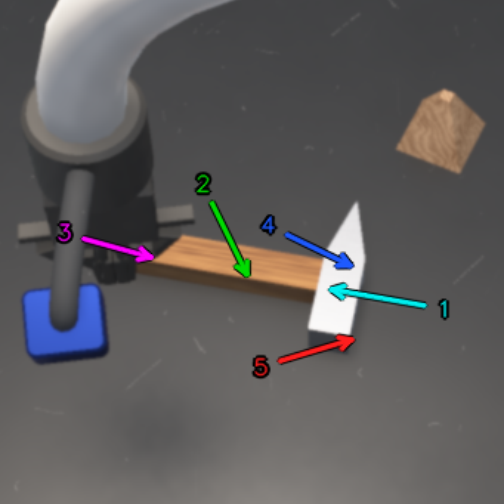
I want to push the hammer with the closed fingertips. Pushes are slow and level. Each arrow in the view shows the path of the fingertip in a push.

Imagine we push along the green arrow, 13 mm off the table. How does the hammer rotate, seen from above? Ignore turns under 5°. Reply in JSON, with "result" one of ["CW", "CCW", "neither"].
{"result": "CCW"}
